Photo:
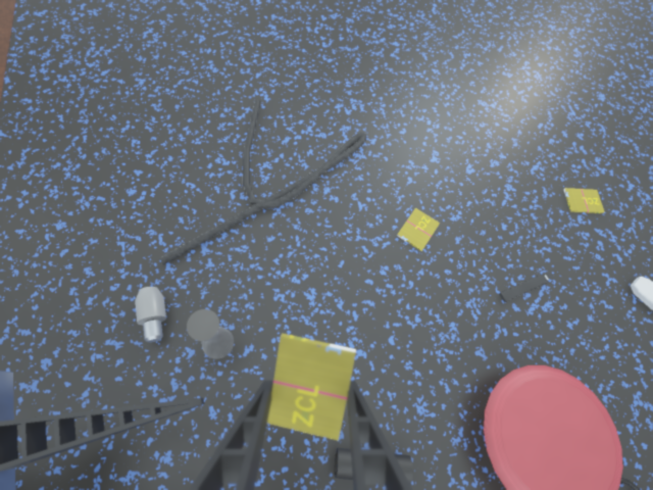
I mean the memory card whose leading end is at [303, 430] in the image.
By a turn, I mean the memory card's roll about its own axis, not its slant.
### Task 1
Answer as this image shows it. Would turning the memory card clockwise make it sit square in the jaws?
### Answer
No
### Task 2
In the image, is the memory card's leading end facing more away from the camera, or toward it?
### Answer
Away
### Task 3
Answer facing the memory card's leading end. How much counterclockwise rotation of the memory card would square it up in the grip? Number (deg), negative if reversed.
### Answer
-8
